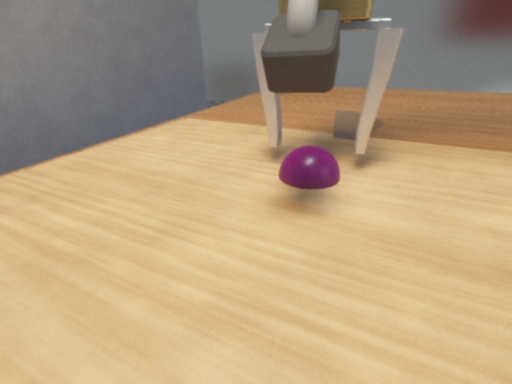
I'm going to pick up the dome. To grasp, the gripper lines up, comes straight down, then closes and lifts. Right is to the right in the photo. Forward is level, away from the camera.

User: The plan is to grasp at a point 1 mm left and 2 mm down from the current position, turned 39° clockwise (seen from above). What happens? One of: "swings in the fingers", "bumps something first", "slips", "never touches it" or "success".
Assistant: bumps something first
